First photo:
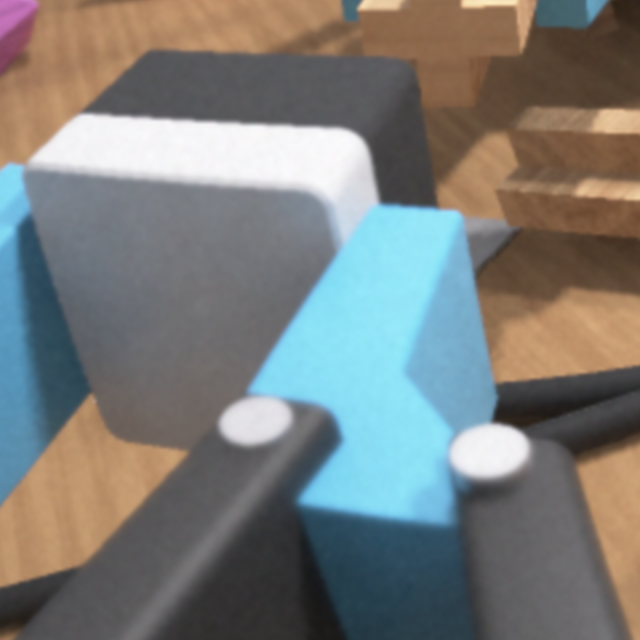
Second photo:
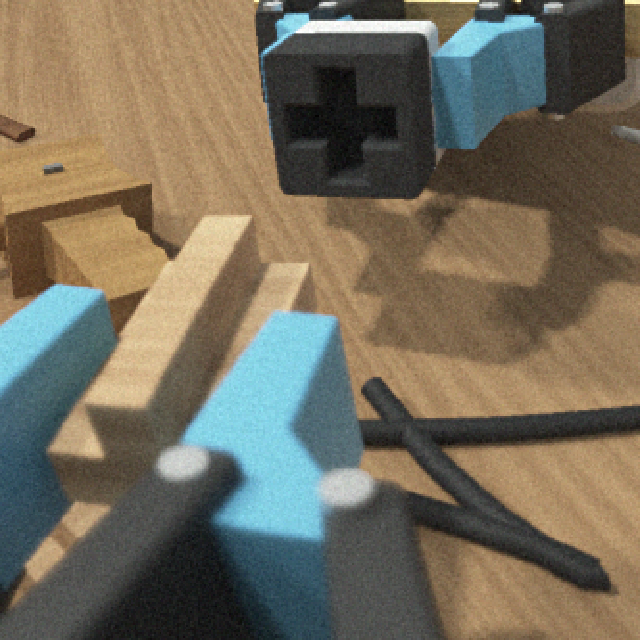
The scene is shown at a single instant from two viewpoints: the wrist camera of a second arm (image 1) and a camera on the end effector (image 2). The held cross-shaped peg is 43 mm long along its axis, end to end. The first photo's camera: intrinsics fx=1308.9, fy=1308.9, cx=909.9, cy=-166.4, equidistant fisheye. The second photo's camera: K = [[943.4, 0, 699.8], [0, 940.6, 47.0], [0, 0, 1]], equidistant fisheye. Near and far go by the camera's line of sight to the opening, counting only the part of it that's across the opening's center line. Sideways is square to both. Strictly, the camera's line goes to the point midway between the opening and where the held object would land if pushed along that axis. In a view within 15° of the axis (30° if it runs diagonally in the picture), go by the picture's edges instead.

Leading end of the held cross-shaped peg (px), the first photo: (438, 32)
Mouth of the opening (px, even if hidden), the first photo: (297, 189)
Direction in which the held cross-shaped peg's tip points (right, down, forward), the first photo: [0.17, 0.23, -0.96]
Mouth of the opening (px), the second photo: (340, 127)
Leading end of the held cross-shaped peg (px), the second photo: (242, 284)
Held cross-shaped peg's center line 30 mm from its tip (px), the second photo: (178, 411)
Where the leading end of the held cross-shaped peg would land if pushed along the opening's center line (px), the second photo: (345, 153)
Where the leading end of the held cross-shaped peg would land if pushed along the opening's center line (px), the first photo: (305, 235)
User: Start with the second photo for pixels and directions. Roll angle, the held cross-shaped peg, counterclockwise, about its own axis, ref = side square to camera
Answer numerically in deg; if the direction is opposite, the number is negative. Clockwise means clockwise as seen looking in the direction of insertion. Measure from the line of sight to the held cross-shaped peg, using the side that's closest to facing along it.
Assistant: 35
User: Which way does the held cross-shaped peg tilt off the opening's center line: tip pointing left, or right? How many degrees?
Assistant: Left, 6°
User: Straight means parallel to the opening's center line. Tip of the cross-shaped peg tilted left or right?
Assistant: Left
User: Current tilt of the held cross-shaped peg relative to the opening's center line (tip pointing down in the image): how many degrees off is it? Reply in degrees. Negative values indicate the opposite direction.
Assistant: -1
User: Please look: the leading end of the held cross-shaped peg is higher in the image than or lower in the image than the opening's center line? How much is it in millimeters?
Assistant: Lower, 5 mm
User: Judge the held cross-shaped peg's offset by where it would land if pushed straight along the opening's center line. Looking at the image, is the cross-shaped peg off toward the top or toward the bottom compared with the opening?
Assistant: It's off toward the bottom of the image.
